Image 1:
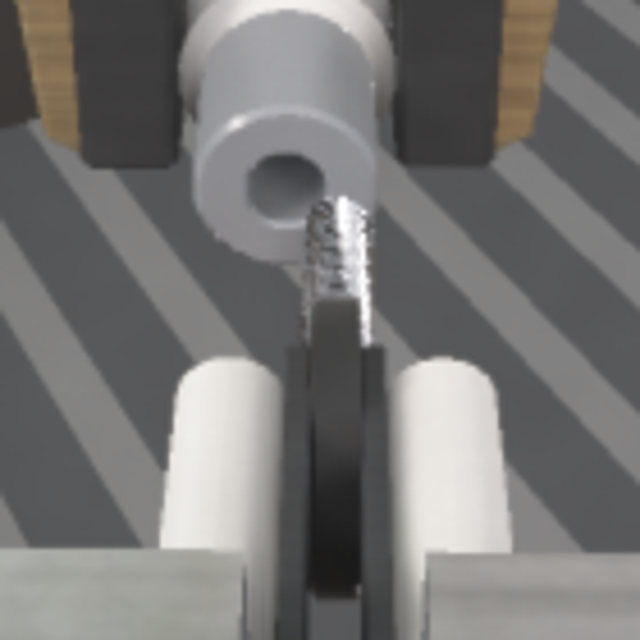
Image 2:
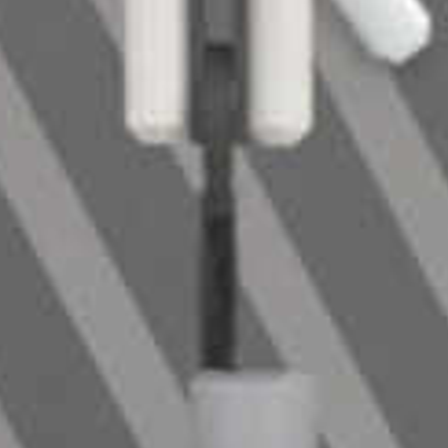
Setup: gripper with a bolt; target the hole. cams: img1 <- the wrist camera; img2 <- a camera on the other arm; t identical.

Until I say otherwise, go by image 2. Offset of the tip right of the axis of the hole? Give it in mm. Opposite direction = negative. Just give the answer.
-3.0
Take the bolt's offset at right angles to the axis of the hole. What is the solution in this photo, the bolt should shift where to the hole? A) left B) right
B
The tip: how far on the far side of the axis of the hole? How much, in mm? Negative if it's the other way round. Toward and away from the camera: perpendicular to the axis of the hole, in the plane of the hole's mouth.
2.2
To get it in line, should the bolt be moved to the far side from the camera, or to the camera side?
To the camera side, 2.2 mm.
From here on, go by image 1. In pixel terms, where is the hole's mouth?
(286, 191)
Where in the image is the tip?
(338, 224)
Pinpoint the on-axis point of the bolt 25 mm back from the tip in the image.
(335, 500)
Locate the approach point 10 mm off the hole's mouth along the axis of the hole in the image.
(285, 290)
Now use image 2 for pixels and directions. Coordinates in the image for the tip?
(219, 372)
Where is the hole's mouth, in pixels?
(253, 377)
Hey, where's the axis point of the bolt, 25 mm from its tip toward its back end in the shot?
(219, 84)
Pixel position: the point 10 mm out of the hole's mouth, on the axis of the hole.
(250, 262)
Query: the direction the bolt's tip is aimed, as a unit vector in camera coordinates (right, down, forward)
[-0.01, 0.99, 0.13]
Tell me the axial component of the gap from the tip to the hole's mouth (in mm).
0.3 mm
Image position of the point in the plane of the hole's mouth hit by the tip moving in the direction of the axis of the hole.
(219, 375)
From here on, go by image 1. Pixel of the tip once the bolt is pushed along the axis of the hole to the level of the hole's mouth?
(338, 222)
